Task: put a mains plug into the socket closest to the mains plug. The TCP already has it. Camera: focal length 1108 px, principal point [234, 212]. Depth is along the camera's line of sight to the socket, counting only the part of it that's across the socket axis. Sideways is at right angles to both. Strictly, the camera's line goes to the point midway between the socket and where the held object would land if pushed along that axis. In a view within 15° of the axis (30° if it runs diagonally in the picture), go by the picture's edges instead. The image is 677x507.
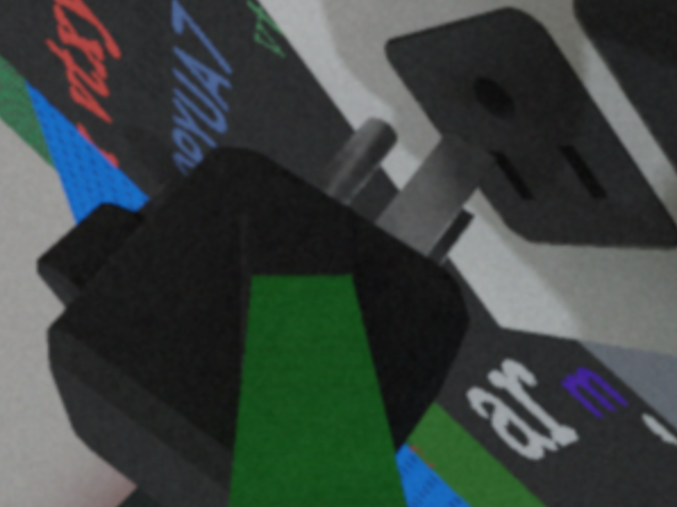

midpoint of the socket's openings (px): [522, 139]
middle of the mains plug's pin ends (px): [425, 154]
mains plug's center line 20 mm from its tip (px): [329, 274]
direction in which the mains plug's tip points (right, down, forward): [0.60, -0.69, 0.40]
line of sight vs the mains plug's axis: 58°
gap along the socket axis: 6.0 mm
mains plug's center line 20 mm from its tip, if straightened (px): [309, 266]
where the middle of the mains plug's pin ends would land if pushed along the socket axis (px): [457, 122]
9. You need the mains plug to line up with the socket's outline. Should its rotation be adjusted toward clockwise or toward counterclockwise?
It should be adjusted toward clockwise.
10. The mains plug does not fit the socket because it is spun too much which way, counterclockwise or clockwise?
counterclockwise
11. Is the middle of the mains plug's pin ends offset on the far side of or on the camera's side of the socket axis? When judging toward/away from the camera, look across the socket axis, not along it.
far side
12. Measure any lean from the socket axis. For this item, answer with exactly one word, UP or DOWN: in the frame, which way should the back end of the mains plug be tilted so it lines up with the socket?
UP
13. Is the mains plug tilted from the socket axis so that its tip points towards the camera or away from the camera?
away
